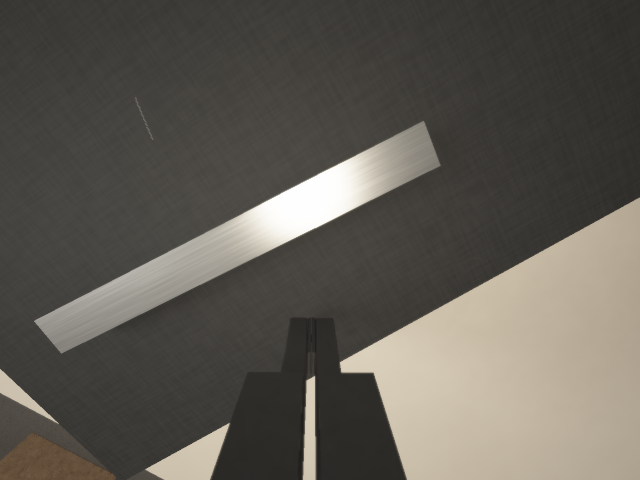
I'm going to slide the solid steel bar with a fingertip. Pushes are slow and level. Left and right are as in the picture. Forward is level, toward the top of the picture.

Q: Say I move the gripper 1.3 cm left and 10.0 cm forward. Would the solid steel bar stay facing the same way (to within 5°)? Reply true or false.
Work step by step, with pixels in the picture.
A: The push goes from [311, 326] to [281, 129].
In the picture, it goes mostly up.
The center of mass is at [234, 241].
The push's line passes right of the center of mass.
Pushing up, right of the center of mass, turns it counterclockwise.
Answer: false

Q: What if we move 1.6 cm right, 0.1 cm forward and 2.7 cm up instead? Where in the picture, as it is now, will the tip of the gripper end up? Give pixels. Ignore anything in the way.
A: [347, 356]

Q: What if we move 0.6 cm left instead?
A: [301, 326]

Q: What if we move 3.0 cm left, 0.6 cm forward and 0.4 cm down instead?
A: [256, 313]
